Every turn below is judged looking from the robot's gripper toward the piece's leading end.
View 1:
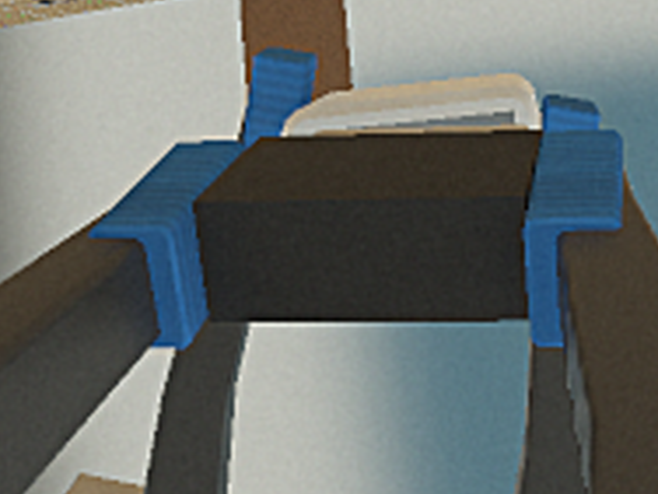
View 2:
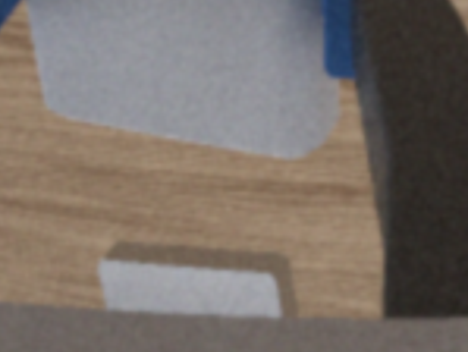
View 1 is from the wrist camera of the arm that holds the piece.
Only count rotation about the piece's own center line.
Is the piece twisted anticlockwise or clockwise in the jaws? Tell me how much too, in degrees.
0°

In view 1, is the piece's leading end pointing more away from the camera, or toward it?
Away
